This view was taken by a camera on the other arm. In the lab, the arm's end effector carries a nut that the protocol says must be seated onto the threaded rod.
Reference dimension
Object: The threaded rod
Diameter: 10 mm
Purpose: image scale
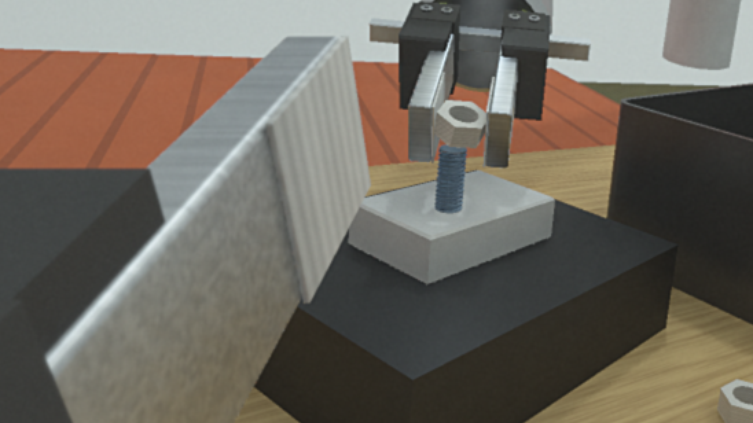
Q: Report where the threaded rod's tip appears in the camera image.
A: (453, 148)
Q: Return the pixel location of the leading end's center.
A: (458, 134)
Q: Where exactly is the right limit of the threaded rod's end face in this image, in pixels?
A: (467, 149)
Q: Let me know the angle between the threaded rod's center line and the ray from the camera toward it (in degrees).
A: 73.6
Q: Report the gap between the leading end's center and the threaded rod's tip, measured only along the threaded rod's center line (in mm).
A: 5.3
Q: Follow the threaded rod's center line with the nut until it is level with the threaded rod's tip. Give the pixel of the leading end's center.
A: (457, 148)
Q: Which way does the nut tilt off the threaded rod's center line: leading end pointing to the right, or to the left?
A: Left
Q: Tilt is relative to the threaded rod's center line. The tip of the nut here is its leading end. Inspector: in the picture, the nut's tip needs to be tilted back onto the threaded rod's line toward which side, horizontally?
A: Right
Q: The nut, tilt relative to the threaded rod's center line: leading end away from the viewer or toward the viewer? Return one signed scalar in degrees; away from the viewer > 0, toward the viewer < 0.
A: 18.2
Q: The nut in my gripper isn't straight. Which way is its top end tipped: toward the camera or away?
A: Toward the camera.
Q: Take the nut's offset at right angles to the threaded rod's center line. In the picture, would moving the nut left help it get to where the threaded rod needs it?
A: Yes
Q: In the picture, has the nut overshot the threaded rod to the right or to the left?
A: It has overshot to the right.
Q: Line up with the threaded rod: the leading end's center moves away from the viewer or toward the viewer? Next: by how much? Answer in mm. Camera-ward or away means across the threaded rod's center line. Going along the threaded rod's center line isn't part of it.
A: 0.7 mm away
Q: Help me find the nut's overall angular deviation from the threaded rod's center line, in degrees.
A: 20.0
